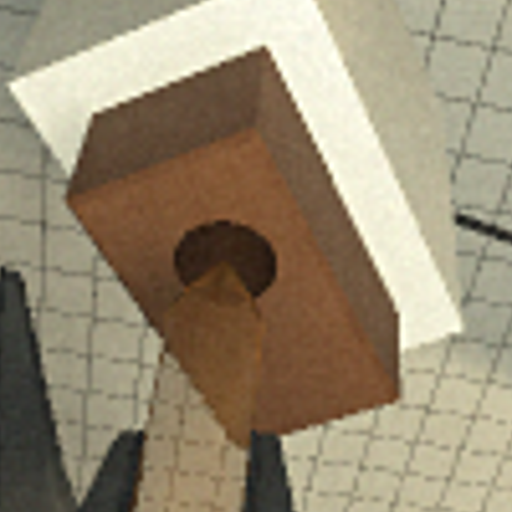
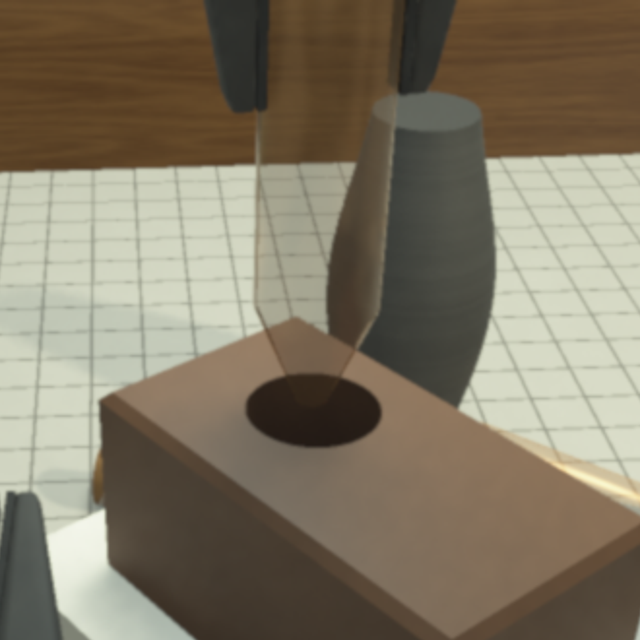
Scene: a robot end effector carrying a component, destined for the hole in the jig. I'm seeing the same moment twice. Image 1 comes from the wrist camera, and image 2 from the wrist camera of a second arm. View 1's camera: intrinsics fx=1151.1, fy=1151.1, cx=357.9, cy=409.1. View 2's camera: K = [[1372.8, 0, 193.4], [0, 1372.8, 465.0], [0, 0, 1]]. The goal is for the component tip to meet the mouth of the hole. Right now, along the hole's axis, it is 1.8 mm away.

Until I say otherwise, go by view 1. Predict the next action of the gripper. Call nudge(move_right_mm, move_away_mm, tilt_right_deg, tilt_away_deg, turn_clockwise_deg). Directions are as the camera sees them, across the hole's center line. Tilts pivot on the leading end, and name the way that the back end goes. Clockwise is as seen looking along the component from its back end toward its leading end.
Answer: nudge(0.4, -0.3, 0, 0, 0)
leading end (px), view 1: (222, 271)
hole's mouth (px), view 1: (225, 264)
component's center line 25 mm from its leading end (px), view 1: (208, 367)
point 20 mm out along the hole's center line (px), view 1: (215, 338)
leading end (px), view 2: (311, 398)
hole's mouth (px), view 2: (313, 409)
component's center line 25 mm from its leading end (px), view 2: (320, 222)
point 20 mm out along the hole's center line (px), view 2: (320, 272)
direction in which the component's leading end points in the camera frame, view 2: [0.01, 0.81, 0.58]
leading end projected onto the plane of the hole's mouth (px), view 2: (310, 410)
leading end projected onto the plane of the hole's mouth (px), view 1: (223, 265)

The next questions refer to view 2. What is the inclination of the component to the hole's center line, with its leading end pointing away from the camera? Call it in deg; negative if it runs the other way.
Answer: 0

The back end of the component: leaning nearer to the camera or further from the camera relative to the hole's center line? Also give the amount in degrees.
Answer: 0°
